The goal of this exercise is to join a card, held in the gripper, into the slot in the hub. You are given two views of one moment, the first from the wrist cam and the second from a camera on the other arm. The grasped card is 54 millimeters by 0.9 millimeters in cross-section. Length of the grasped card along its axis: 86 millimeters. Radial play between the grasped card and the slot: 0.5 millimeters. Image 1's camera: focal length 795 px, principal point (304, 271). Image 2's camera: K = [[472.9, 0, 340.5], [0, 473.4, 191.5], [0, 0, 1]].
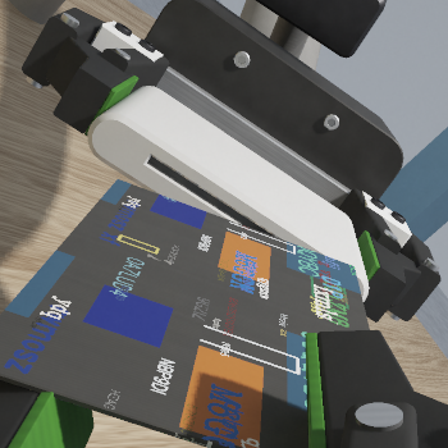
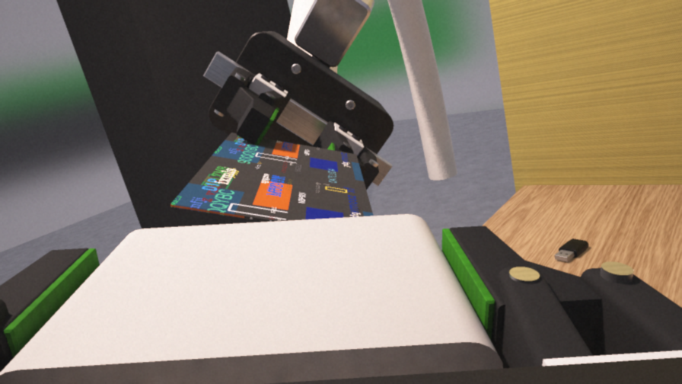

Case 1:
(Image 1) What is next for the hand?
Turn the card 13 degrees clockwise, as seen from its tail end. Shift the card 3.5 mm right and 2.6 mm to the far side. Then push it straight in.
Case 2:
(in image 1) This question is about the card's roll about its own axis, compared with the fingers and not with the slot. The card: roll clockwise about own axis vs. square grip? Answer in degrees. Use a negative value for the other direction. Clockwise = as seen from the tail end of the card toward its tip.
23
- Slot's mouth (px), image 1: (253, 228)
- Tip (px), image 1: (238, 225)
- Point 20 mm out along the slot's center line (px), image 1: (249, 256)
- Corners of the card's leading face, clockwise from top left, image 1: (124, 181), (348, 263), (347, 267), (122, 184)
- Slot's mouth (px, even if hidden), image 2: (257, 240)
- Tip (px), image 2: (277, 222)
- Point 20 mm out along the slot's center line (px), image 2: (266, 209)
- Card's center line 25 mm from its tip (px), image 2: (284, 190)
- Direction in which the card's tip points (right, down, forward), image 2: [0.04, 0.33, -0.94]
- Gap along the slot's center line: 8.3 mm
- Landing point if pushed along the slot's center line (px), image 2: (274, 235)
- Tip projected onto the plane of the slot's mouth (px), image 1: (240, 214)
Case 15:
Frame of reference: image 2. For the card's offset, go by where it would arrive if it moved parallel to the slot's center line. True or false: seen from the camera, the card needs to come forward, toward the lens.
False
